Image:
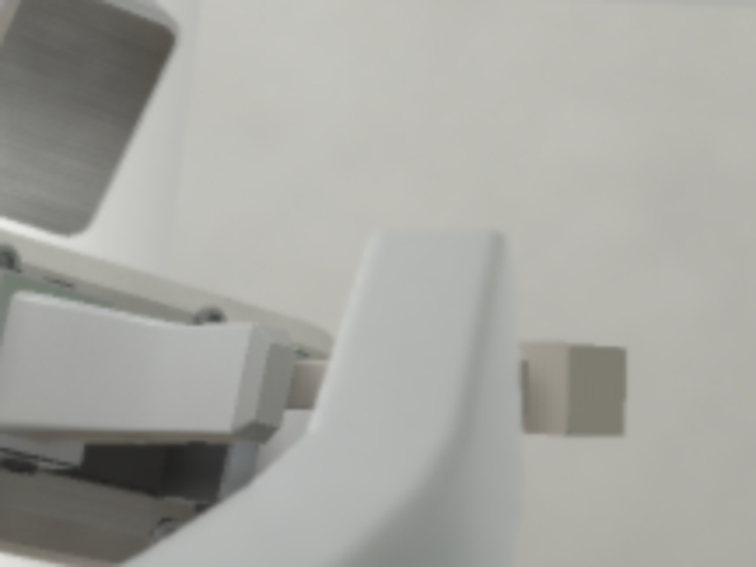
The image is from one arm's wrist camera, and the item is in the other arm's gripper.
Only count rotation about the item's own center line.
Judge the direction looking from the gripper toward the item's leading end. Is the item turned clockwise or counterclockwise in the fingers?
Clockwise

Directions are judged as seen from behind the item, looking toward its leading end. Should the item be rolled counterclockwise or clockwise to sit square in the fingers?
Counterclockwise
